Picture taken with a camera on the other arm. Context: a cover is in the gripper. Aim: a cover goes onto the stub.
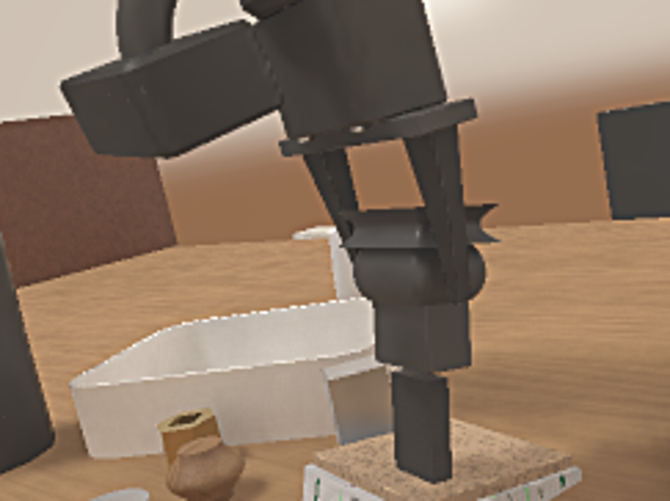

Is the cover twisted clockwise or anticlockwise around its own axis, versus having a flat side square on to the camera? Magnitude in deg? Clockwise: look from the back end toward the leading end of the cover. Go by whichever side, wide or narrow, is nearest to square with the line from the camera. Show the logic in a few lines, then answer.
Across its leading end, its midline runs from (400, 368) to (443, 360)
Square to the camera, that would run from (396, 365) to (448, 362)
So it's rolled about 34° anticlockwise
Answer: 34° anticlockwise

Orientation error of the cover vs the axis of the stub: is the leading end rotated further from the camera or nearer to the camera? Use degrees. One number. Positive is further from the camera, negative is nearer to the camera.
-1
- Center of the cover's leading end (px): (422, 363)
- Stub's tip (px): (418, 374)
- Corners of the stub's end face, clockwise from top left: (390, 371), (408, 367), (448, 377), (429, 381)
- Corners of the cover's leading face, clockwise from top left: (374, 361), (416, 354), (473, 366), (429, 374)
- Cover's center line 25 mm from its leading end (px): (418, 291)
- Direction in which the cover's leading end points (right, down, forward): [0.05, 1.00, 0.07]
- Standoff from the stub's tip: 6.0 mm
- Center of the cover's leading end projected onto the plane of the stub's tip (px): (423, 381)
